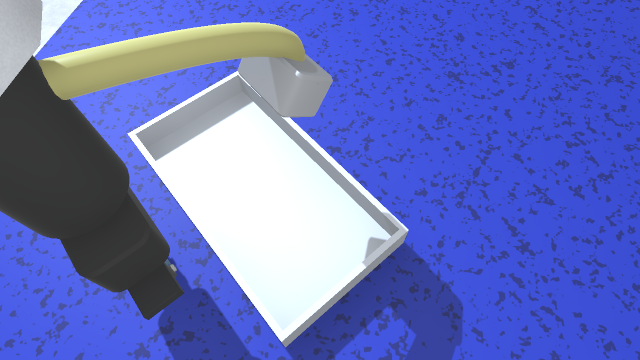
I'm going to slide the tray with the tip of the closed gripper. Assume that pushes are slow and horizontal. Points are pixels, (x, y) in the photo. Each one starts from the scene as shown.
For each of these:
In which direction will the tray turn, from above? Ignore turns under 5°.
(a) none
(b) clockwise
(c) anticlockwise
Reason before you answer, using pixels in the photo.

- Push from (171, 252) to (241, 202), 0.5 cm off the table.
Center of mass: (259, 188)
The line of the push goes through the center of mass.
That leaves almost no lever to turn it.
Answer: a

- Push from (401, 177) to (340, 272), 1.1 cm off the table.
Center of mass: (259, 188)
Looking along the push, its line passes 8.0 cm left of the center of mass.
Pushing on the left turns it clockwise.
Answer: b

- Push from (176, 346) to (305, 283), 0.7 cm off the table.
Center of mass: (259, 188)
Looking along the push, its line passes 7.5 cm right of the center of mass.
Pushing on the right turns it counterclockwise.
Answer: c
